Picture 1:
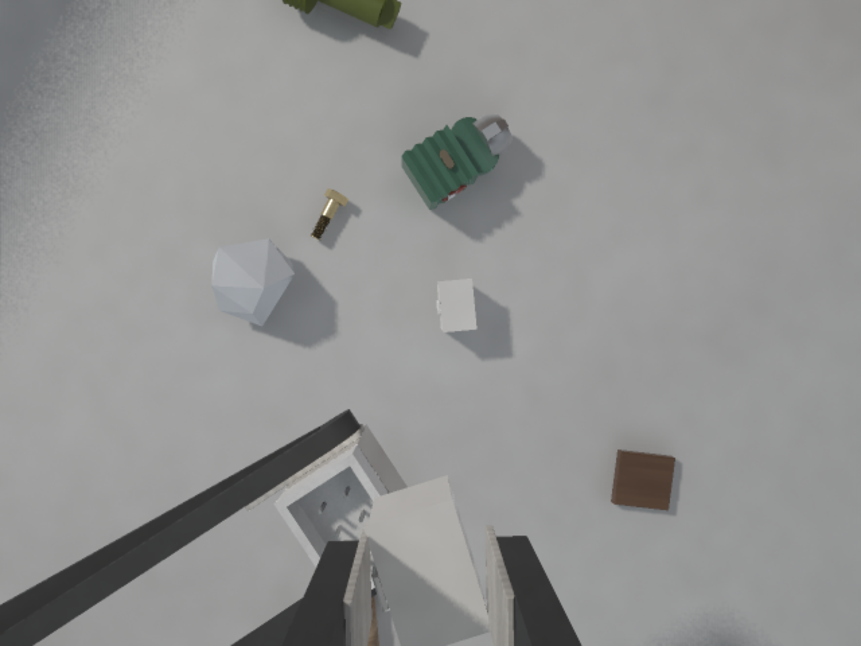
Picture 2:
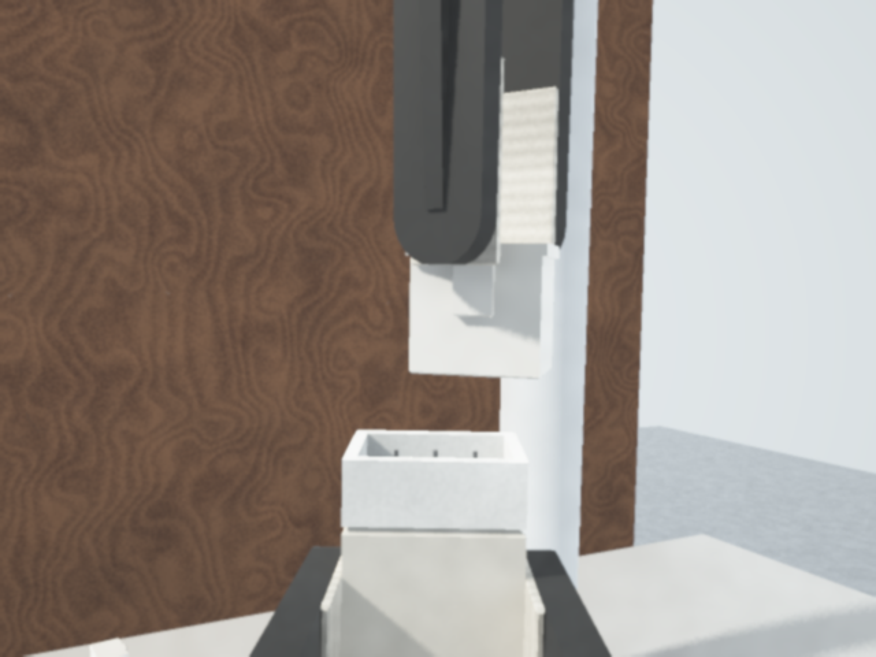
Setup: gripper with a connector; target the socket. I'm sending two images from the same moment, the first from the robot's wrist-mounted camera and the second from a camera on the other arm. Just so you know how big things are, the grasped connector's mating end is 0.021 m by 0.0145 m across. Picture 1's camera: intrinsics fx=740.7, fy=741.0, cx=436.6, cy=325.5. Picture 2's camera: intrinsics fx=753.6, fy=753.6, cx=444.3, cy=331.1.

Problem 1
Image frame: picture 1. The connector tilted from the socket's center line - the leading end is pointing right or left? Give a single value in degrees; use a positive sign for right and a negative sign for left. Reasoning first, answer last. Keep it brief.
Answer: Leading end at (427, 538)
20 mm back along its center line: (428, 577)
If it were straight, that would be at (427, 577)
The difference has a component of 0.6 px right
At about 6.14 px/mm, that's 0.6 / 6.14 = 0.1 mm
Its rear end leans asin(0.1 / 20) = 0° that way
=> 0

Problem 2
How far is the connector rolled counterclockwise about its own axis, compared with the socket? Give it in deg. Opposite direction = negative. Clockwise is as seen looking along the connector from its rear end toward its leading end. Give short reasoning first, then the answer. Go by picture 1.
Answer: Across its leading end, its midline runs from (391, 550) to (464, 527)
Matched to the socket, that would run from (395, 559) to (459, 517)
So it's rolled about 16° clockwise
=> -16

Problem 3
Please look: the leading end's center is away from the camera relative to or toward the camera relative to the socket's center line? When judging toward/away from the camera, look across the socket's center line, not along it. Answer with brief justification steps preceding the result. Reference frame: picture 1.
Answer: Picture 1: leading end at (427, 538), socket at (347, 531)
Picture 2: leading end at (482, 371), socket at (435, 445)
Let g be the gap along the axis, d the offset away from picture 1's camera, and s the offset to the right in picture 1
s ≈ 15.6 mm
In picture 1 it looks -3.4 mm out along the axis: 0.31 g + 0.94 d - 0.15 s = -3.4
In picture 2 it looks 12.3 mm out along the axis: 0.97 g - 0.16 d + 0.17 s = 12.3
Solving: g = 9.3 mm, d = -4.2 mm
=> Toward

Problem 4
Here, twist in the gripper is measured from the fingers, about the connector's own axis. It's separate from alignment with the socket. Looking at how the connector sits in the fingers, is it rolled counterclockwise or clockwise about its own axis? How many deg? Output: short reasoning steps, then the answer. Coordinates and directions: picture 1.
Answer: Across its leading end, its midline runs from (391, 550) to (464, 527)
Square in the fingers, that would run from (389, 539) to (465, 537)
So it's rolled about 16° counterclockwise
=> 16° counterclockwise
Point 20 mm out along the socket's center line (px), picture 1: (335, 566)
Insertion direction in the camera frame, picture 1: [-0.01, -0.03, 1.00]
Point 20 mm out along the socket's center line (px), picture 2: (438, 310)
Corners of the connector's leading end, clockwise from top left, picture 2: (409, 373), (434, 363), (551, 369), (539, 379)
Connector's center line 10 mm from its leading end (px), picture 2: (483, 310)
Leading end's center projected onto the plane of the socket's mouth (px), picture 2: (481, 426)
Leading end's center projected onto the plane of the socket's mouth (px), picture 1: (427, 523)
